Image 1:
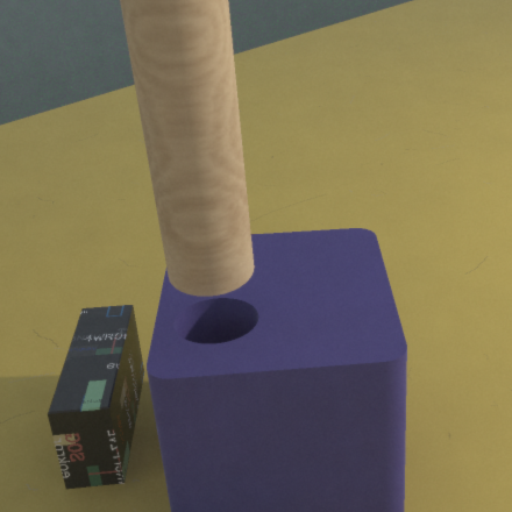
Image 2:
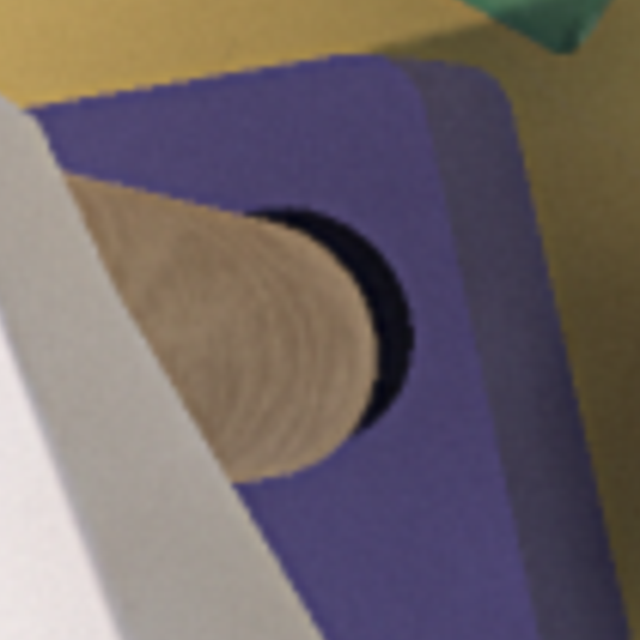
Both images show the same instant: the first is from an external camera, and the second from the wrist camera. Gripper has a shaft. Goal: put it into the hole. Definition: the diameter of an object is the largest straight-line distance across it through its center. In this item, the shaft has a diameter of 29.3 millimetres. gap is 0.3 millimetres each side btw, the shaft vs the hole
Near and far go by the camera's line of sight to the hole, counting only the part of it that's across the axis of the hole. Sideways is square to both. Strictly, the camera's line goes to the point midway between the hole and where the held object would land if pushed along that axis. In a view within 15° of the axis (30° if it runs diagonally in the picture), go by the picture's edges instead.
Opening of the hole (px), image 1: [216, 319]
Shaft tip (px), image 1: [211, 269]
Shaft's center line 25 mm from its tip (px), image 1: [203, 208]
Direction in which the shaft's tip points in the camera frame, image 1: [-0.01, 0.81, 0.58]
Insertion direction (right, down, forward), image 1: [0.01, 0.88, 0.47]
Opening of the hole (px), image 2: [291, 325]
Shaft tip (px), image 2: [247, 345]
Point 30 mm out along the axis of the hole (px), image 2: [226, 355]
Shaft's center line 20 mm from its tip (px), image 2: [194, 344]
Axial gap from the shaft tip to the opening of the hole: 20.6 mm
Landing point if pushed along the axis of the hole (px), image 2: [290, 326]
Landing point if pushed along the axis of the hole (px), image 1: [217, 319]
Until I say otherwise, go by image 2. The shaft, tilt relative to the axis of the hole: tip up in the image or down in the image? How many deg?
7 degrees down
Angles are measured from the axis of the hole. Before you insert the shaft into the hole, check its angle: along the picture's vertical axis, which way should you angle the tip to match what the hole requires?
Up
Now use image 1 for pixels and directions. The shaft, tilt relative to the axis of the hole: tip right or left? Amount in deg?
1 degree right
